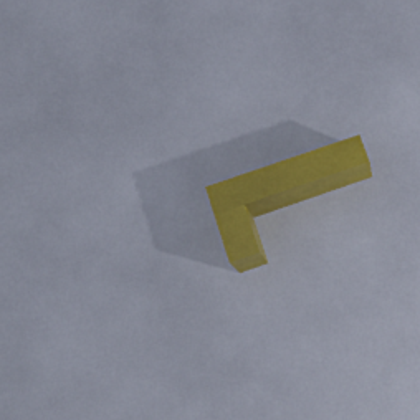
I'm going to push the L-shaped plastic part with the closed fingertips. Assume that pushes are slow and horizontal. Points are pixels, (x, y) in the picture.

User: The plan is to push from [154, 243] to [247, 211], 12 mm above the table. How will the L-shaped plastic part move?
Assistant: It slides along with almost no turn.
